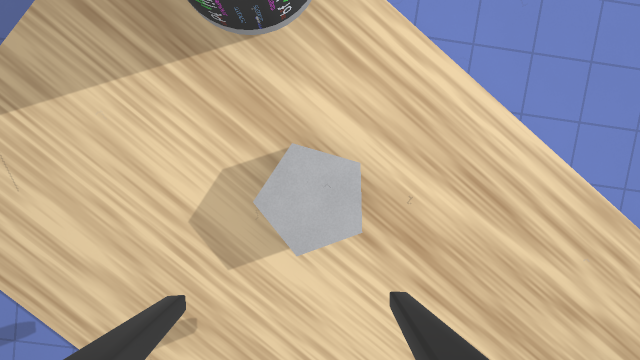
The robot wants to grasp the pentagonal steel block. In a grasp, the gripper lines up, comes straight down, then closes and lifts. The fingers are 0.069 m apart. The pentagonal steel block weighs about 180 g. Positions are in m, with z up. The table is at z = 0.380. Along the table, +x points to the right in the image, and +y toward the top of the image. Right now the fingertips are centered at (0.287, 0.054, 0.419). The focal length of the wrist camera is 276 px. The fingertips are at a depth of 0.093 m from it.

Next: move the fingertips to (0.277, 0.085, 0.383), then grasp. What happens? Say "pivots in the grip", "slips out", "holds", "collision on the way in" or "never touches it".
collision on the way in

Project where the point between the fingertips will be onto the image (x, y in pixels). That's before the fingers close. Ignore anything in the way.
(274, 197)

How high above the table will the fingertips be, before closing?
0.003 m

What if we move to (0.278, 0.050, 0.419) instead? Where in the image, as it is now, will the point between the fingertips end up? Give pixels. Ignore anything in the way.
(262, 313)

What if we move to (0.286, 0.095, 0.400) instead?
(290, 178)

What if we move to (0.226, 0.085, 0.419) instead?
(101, 212)

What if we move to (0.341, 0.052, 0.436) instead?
(476, 341)

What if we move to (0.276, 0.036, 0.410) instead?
(262, 337)
